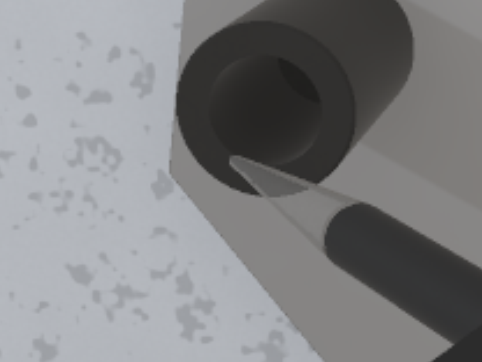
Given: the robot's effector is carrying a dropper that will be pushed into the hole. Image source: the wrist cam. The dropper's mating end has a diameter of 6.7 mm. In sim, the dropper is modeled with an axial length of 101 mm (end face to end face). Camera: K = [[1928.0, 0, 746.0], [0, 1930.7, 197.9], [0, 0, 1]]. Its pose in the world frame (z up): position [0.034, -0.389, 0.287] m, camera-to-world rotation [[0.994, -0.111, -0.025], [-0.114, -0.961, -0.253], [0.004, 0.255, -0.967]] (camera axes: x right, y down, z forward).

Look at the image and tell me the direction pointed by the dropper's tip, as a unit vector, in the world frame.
[-0.55, 0.08, -0.83]
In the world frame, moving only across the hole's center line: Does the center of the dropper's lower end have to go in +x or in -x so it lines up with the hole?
+x
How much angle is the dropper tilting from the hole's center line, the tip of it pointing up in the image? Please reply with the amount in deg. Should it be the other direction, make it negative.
1
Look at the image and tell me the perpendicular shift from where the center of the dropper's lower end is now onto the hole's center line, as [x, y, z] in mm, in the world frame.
[3.6, 4.7, 0.0]
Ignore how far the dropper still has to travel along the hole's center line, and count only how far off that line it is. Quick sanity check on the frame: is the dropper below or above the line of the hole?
Below
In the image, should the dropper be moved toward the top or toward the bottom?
Top
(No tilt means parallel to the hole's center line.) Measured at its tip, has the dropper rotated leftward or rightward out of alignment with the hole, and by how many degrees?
Leftward, 34°
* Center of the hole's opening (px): [265, 110]
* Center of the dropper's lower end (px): [234, 160]
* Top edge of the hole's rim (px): [261, 54]
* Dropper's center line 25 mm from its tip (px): [320, 214]
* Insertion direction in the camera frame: [0.00, -0.25, 0.97]
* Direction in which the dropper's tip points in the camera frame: [-0.56, -0.23, 0.80]
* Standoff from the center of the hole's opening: 2.6 mm
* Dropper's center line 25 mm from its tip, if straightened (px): [171, 220]
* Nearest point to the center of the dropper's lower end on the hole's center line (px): [259, 115]
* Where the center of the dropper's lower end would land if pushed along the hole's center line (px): [240, 155]
